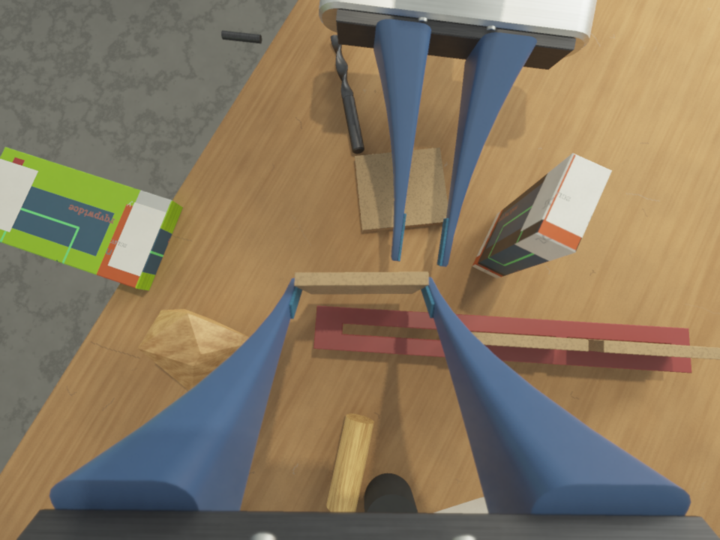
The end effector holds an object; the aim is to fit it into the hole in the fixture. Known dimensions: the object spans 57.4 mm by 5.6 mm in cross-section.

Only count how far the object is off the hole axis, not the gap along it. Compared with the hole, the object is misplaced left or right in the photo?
Left
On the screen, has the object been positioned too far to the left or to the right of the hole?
It has been positioned too far to the left.
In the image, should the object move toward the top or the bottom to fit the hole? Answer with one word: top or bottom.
bottom
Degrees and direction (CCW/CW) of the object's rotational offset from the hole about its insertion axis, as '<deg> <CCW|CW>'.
4 CCW
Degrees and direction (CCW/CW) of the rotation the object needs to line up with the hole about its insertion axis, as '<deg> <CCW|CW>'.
4 CW
